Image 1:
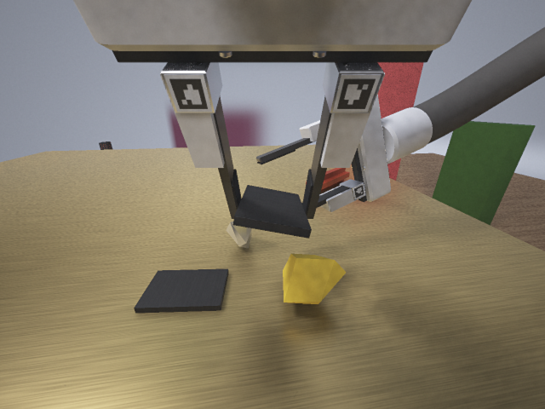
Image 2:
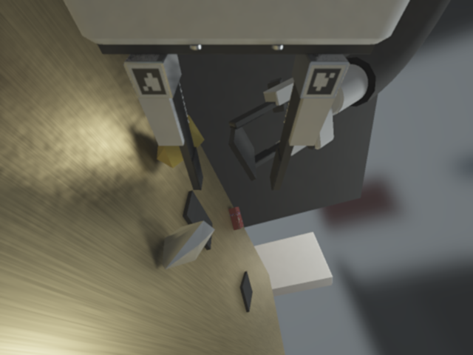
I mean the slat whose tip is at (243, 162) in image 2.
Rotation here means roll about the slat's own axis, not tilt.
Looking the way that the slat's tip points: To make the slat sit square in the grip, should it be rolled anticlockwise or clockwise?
Anticlockwise
